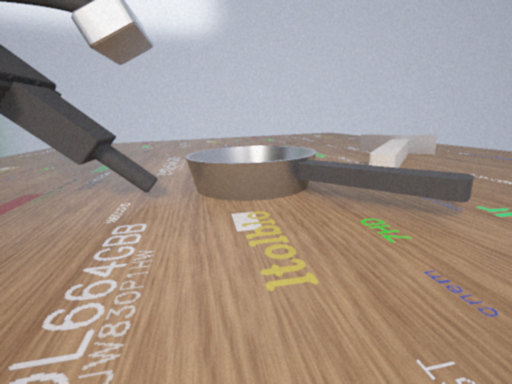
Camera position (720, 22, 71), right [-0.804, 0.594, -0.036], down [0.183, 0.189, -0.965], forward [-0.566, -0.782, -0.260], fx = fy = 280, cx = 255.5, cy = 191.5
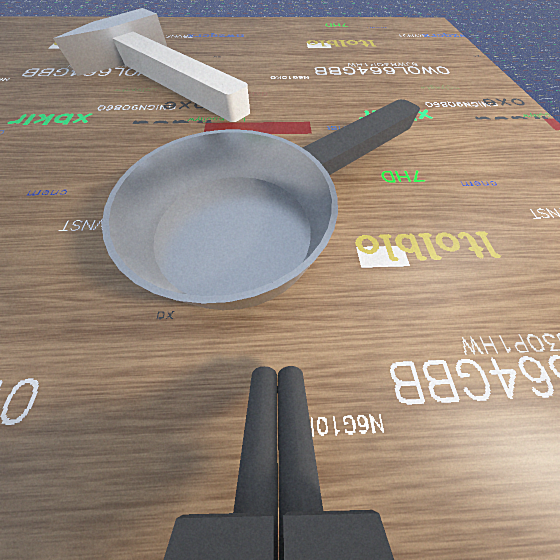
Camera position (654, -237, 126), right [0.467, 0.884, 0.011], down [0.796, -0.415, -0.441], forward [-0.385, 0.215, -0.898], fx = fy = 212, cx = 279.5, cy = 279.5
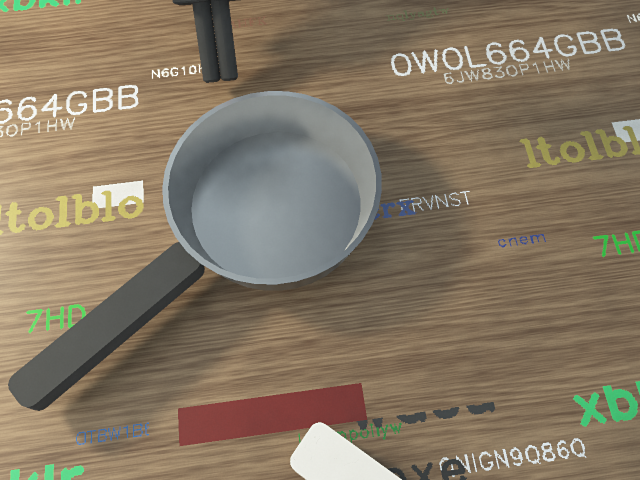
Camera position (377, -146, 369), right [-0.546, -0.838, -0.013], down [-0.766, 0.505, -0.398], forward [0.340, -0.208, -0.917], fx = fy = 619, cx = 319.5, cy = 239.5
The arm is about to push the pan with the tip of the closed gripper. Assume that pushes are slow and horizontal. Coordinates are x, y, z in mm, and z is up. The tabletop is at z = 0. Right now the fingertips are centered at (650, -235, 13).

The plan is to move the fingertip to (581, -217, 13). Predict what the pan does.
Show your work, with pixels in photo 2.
The push goes from (277, 373) to (251, 253).
In photo 2, it goes mostly up.
The center of mass is at (244, 215).
The push's line passes through the center of mass.
Pushing up, through the center of mass, slides it with almost no turn.
Answer: It slides along with almost no turn.
